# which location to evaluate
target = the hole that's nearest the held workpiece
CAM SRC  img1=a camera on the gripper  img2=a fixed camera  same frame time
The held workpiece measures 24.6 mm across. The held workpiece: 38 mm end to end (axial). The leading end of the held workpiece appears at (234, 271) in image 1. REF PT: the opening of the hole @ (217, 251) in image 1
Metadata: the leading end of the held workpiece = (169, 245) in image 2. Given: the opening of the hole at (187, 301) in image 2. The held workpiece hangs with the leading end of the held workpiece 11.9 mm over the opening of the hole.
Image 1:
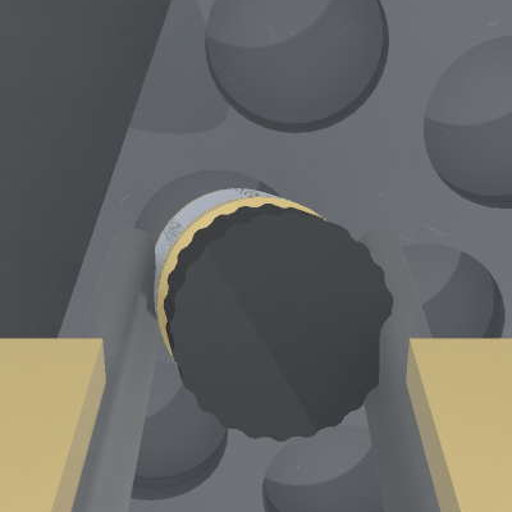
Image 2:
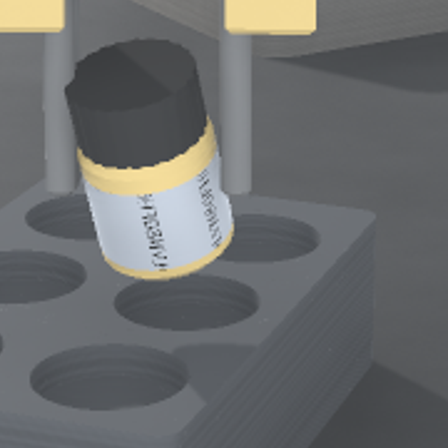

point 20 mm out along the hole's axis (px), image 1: (210, 308)
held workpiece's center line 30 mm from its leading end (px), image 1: (271, 312)
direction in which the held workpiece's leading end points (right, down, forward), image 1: [-0.16, -0.01, 0.99]
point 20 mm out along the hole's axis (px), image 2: (186, 201)
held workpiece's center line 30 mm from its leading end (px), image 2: (138, 110)
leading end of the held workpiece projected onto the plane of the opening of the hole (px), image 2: (170, 305)
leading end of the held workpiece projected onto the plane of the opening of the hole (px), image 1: (236, 240)
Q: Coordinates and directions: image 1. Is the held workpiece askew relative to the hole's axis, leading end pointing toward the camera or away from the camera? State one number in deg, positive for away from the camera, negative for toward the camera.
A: 16
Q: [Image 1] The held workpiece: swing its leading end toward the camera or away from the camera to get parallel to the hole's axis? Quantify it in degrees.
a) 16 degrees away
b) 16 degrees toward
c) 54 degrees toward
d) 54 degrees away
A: b
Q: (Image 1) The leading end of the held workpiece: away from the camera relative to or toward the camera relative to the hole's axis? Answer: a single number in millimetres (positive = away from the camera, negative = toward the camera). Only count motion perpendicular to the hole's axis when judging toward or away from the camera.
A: -2
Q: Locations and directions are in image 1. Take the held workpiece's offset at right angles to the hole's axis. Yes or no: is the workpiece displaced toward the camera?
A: Yes
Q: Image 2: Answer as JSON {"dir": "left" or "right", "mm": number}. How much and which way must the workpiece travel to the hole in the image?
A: {"dir": "right", "mm": 3}
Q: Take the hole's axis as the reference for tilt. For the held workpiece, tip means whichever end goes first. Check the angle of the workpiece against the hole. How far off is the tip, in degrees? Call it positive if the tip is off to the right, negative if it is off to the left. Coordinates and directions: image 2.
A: +10°
